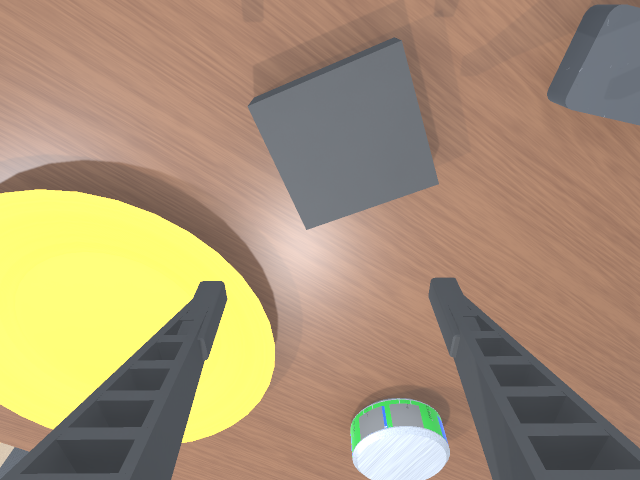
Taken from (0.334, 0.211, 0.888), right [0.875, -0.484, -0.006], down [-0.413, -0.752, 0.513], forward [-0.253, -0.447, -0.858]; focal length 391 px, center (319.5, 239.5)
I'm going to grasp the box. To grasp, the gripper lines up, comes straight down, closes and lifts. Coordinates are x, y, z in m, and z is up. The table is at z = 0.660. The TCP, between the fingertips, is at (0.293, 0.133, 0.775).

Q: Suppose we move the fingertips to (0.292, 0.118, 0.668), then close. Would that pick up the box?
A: No

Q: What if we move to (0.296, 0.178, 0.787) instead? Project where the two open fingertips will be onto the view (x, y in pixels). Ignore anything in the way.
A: (134, 203) and (392, 198)

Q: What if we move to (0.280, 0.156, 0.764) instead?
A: (168, 243) and (367, 240)
